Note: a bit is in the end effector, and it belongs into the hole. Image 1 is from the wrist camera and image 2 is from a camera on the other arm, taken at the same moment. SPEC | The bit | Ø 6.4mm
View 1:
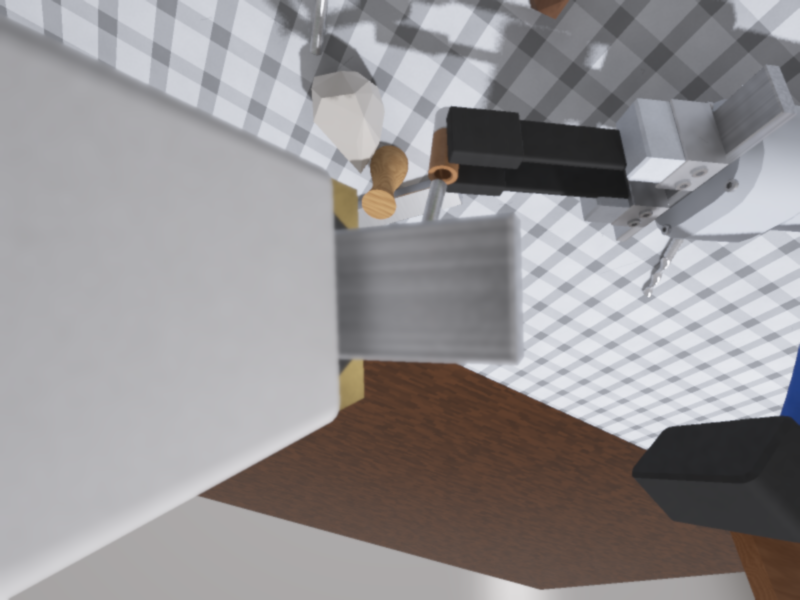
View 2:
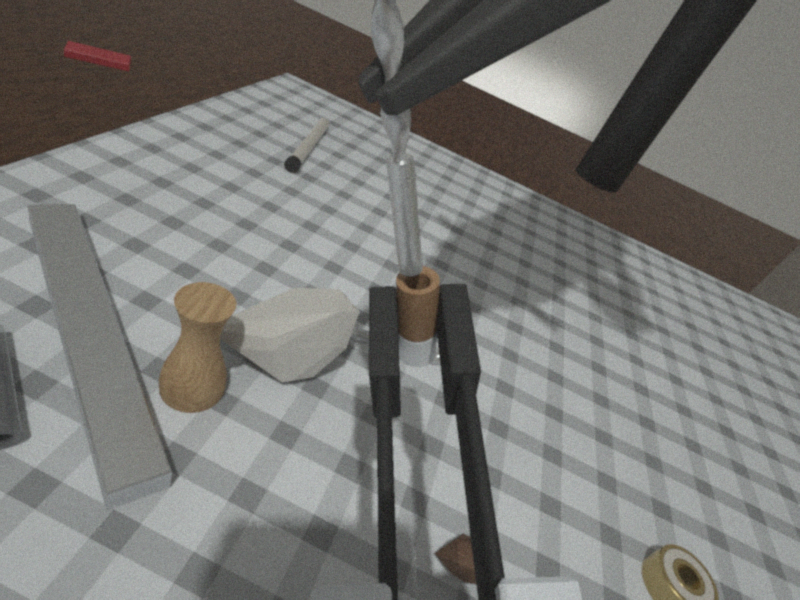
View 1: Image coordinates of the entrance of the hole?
(442, 175)
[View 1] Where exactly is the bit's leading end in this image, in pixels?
(439, 183)
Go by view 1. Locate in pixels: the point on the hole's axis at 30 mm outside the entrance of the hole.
(435, 243)
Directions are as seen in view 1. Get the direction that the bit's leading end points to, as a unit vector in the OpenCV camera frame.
[0.24, -0.93, 0.29]
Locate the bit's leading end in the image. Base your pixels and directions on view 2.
(410, 271)
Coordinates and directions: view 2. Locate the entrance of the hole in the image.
(417, 279)
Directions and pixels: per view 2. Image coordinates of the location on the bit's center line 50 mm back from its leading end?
(390, 66)
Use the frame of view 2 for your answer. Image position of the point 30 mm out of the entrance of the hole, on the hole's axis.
(418, 178)
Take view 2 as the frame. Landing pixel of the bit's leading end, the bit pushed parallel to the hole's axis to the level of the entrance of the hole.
(410, 278)
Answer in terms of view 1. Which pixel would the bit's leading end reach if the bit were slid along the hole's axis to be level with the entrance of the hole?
(440, 178)
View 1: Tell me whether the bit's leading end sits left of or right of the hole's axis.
Left
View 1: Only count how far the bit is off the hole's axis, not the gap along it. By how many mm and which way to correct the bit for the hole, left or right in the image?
1 mm right
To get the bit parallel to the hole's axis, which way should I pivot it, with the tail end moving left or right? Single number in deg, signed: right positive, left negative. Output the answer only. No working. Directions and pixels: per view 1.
6.7
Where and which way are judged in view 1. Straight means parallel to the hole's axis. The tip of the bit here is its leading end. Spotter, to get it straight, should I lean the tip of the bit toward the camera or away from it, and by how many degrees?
Away from the camera, 3.2°
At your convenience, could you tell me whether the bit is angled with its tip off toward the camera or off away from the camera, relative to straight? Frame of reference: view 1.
Toward
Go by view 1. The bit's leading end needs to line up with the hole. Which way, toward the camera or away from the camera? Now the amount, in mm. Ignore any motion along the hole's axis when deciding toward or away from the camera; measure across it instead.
Toward, 2 mm
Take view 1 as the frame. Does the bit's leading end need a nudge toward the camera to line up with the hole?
Yes
